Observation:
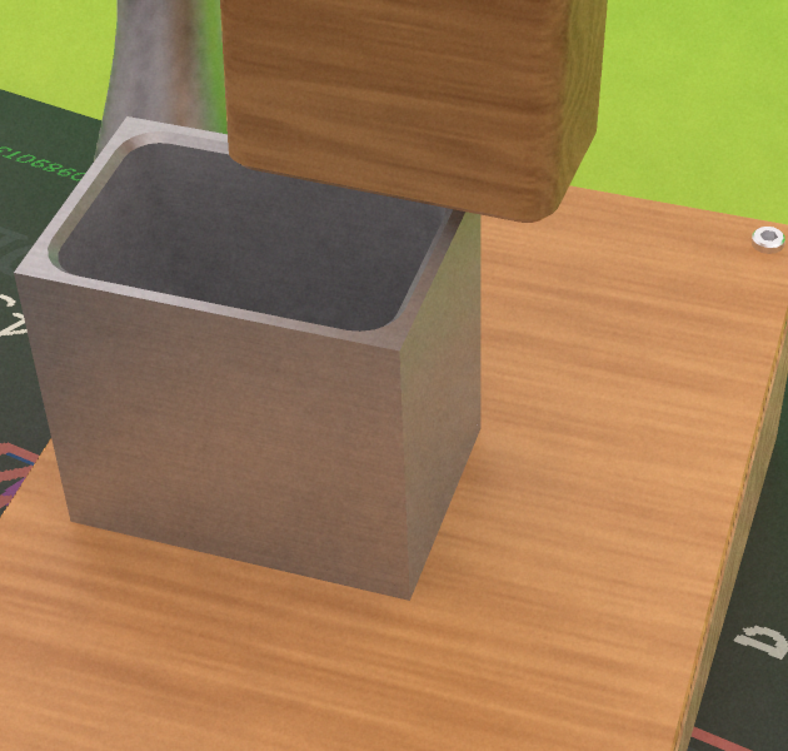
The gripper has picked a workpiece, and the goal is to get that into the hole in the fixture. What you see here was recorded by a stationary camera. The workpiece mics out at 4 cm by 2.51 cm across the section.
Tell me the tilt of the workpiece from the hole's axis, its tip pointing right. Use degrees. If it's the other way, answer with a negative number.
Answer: -3
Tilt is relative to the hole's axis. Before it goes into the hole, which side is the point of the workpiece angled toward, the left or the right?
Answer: It's angled toward the left.
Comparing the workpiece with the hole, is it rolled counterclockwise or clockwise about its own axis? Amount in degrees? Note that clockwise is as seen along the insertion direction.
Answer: 1° clockwise
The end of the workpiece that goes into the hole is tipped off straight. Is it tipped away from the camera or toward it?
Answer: toward
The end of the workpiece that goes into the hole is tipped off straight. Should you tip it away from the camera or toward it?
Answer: away
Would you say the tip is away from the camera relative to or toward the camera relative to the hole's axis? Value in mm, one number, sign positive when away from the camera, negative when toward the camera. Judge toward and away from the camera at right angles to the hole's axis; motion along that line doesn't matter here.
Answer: 9.5
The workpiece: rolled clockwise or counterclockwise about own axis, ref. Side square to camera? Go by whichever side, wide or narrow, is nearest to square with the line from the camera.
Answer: clockwise
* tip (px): (415, 147)
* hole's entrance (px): (253, 225)
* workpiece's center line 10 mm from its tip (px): (416, 73)
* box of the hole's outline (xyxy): [43, 131, 454, 331]
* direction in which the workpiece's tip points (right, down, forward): [-0.03, 0.79, 0.61]
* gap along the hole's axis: 2.6 mm
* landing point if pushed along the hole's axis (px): (415, 164)
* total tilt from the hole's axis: 6°
